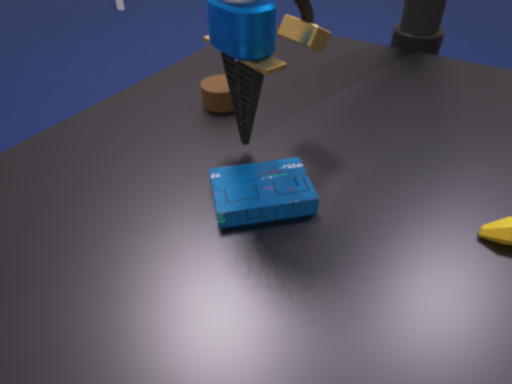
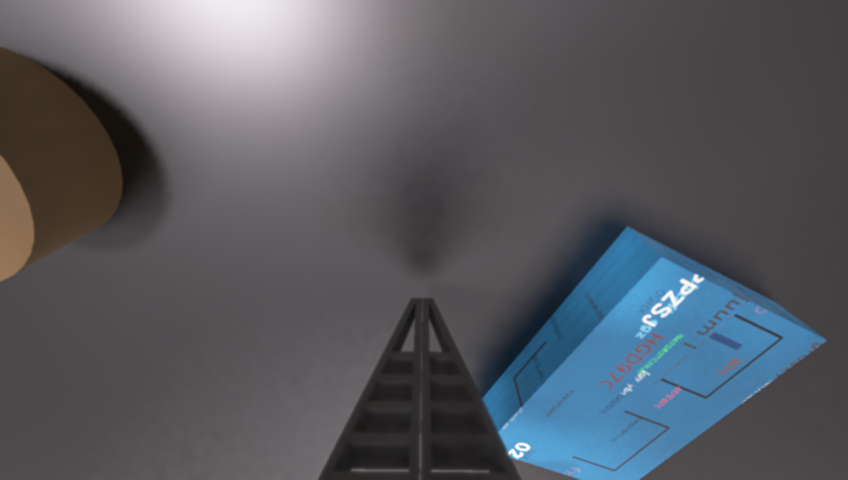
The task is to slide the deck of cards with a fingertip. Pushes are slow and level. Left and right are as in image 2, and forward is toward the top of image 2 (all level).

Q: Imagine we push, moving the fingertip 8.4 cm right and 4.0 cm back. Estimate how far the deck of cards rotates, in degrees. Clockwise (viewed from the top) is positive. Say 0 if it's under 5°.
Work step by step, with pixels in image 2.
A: The push goes from (422, 305) to (643, 390).
In image 2, it goes mostly right.
The center of mass is at (624, 377). Projected to the push's height, it's at (627, 383).
The push's line passes through the center of mass.
Pushing right, through the center of mass, slides it with almost no turn.
Answer: 0

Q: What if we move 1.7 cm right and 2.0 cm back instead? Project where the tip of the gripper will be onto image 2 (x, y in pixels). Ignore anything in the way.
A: (471, 350)

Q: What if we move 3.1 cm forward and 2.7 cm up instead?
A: (420, 271)
